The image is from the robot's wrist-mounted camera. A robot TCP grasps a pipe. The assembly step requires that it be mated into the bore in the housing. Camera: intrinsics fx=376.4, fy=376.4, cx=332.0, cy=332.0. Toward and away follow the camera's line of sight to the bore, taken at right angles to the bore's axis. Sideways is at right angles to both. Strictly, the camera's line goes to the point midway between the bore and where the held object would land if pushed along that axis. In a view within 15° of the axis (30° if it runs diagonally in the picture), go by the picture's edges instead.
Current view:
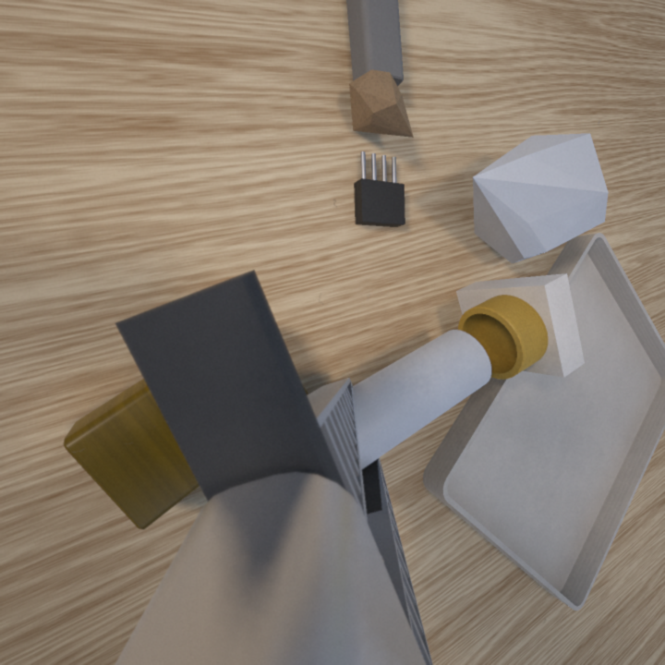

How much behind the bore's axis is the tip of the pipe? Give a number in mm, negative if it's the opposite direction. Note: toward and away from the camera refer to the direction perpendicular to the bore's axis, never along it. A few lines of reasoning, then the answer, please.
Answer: Tip at [464, 358], bore at [487, 343]
Gap along the axis ≈ 7.7 mm
Pushed straight in, it lands at [476, 351]
Its miss has a component of 13.0 px away from the viewer
Scale that way ≈ 1.6 px/mm
Offset = 13.0 / 1.6 = 8.1 mm
Answer: 8.1
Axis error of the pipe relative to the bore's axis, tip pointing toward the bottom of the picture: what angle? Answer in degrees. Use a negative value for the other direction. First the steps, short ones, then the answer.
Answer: Tip at [464, 358]
50 mm back along its center line: [373, 415]
If it were straight, that would be at [372, 411]
The difference has a component of 4.8 px toward the bottom of the picture
At about 2.7 px/mm, that's 4.8 / 2.7 = 1.8 mm
Its tail end leans asin(1.8 / 50) = 2° that way, so its tip points toward the top of the picture
Answer: -2
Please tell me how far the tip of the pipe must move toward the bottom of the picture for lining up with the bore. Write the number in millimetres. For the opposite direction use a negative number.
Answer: -0.4
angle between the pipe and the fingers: 58°
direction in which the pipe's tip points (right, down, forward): [0.83, -0.41, 0.38]
